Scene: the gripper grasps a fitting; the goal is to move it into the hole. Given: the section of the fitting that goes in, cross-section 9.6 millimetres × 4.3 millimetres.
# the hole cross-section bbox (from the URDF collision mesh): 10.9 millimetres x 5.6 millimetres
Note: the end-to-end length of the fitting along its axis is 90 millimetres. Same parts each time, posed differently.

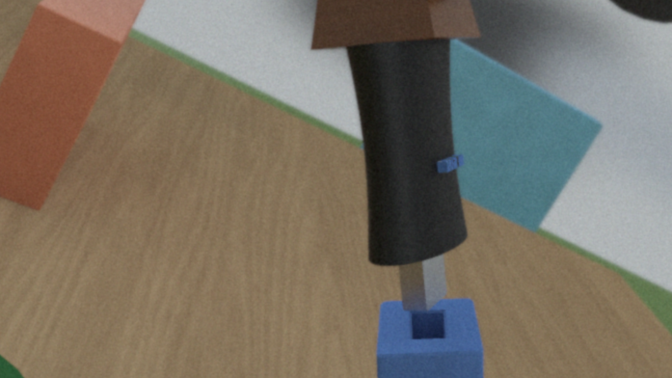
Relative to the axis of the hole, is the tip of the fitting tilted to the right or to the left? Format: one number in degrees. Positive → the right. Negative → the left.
4
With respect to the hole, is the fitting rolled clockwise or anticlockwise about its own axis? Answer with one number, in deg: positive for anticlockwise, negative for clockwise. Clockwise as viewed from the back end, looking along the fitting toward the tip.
-23
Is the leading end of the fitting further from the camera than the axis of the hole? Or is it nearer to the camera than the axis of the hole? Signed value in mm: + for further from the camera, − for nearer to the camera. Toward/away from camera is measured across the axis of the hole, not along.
0.3
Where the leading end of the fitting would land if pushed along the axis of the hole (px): (426, 323)
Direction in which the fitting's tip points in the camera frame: [0.09, 0.99, 0.11]
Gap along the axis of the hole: 3.8 mm

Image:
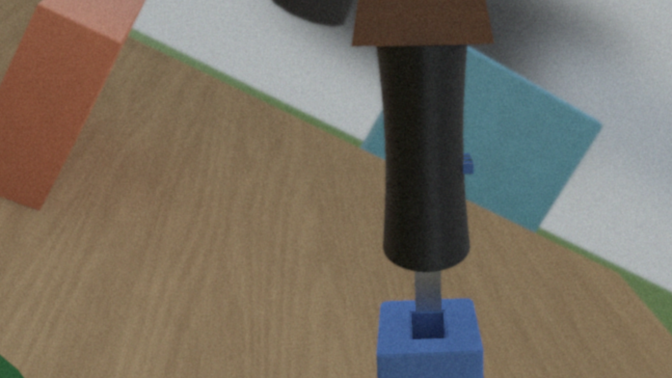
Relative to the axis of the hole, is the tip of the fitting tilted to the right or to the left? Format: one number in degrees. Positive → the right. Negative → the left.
0
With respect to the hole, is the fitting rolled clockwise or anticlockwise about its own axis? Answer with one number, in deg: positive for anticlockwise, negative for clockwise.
0
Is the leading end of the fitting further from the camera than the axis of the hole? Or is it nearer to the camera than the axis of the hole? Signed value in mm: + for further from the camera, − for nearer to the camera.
0.0
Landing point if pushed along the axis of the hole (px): (428, 323)
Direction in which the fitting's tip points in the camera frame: [0.02, 0.98, 0.20]
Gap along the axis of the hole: 4.2 mm

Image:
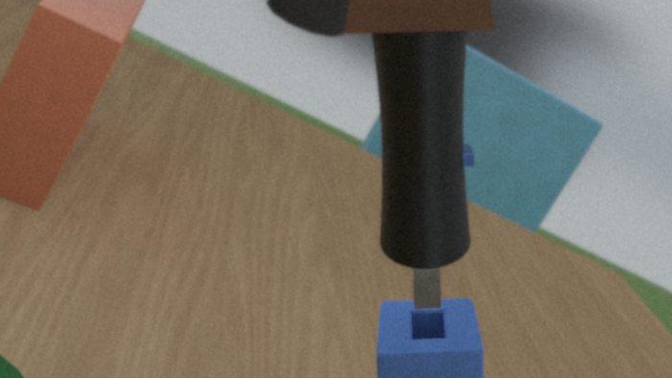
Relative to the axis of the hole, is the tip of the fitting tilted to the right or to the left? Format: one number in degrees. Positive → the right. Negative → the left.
0
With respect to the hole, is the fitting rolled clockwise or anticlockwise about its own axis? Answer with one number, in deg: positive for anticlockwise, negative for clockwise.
0
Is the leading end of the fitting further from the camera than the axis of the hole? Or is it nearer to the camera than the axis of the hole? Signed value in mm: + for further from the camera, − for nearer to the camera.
-4.3
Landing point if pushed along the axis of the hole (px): (427, 334)
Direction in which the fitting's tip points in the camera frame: [0.02, 0.97, 0.23]
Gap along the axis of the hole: 6.7 mm
